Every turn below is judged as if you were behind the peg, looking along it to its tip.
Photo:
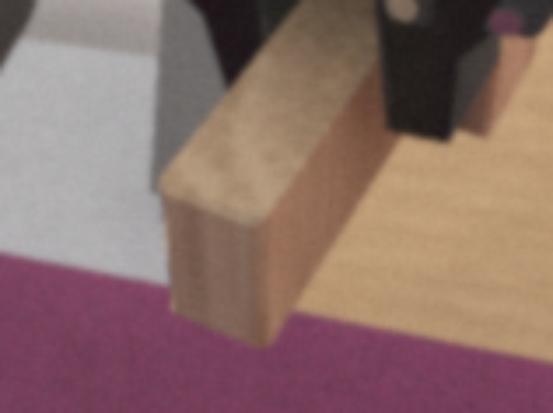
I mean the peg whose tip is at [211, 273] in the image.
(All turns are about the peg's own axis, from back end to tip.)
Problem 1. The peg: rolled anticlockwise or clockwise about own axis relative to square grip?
anticlockwise
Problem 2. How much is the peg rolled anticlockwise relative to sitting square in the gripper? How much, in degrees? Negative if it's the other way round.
8
